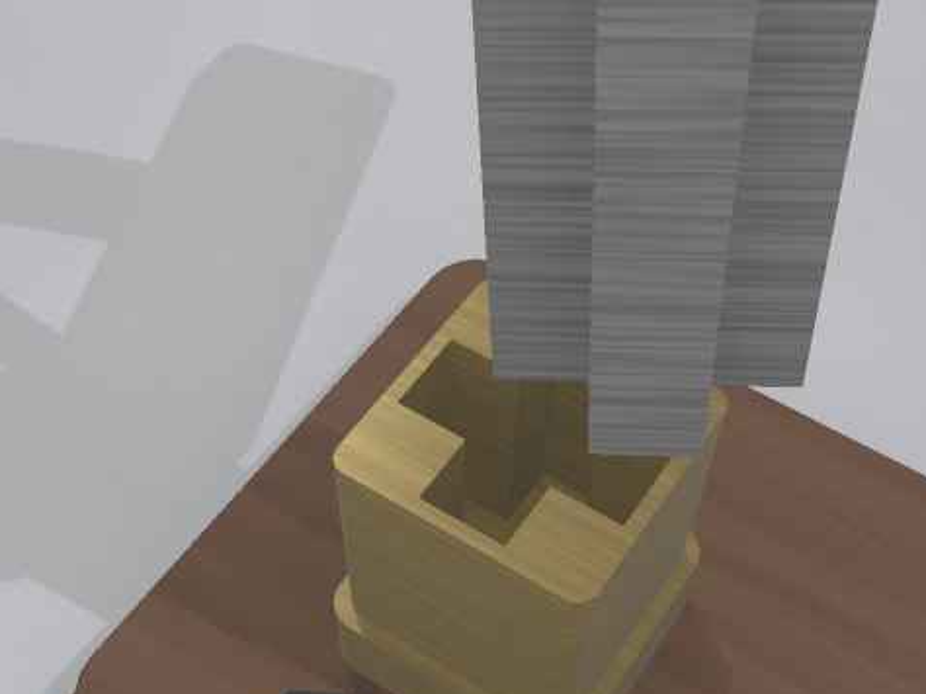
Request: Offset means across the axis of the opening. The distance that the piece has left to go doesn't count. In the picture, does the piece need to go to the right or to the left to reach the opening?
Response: It needs to go to the left.
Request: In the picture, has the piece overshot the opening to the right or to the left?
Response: It has overshot to the right.
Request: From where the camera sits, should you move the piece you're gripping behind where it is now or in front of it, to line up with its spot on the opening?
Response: Behind
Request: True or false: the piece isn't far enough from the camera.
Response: True
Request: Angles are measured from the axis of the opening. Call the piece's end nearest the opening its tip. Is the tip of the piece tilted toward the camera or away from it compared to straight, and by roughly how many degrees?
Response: Toward the camera, 7.5°
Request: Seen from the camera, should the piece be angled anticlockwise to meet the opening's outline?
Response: No
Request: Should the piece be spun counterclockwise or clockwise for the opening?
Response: Clockwise
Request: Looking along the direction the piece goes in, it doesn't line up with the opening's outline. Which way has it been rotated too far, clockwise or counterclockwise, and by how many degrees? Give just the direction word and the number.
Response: counterclockwise 28.0
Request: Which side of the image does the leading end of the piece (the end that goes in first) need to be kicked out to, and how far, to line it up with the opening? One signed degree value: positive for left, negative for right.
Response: 5.3°
